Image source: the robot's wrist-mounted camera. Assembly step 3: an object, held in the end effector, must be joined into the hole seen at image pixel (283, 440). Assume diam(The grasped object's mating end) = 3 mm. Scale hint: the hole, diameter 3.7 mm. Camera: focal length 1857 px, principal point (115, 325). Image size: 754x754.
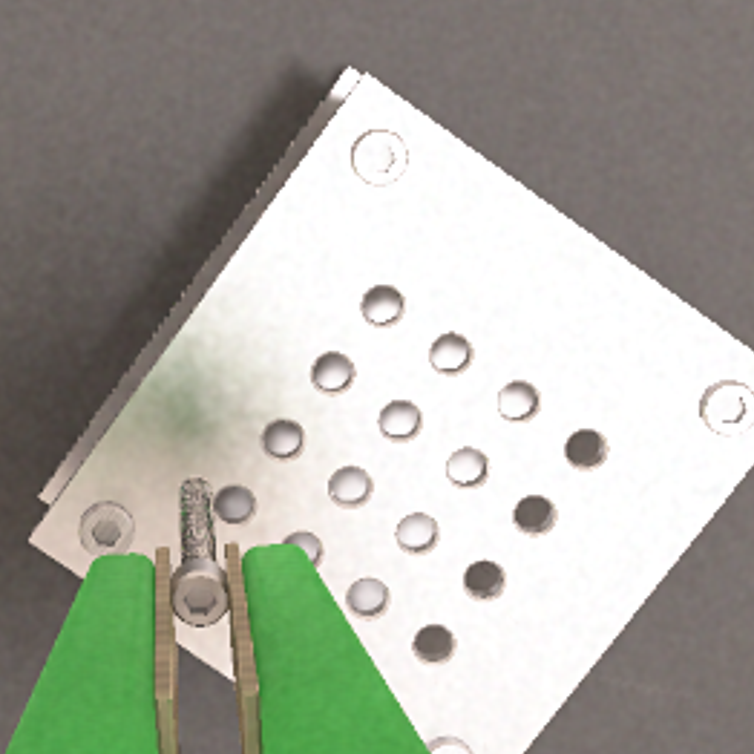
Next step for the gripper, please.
Tilt the object's tail end 4.3 deg up in the image, pivoting on its tip. Shift the object 9 mm right and 2 mm up in the image. Then slide it straight in.

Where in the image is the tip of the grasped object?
(195, 490)

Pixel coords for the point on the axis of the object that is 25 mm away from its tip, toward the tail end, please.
(200, 598)

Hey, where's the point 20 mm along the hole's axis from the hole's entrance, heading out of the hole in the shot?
(298, 496)

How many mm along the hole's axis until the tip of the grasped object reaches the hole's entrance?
Can't tell exactly from nearly end-on: about 1 to 19 mm. A look from the side would help.

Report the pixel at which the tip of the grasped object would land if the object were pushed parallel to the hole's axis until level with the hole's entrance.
(193, 461)

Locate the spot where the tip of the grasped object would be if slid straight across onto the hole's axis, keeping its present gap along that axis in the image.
(290, 467)
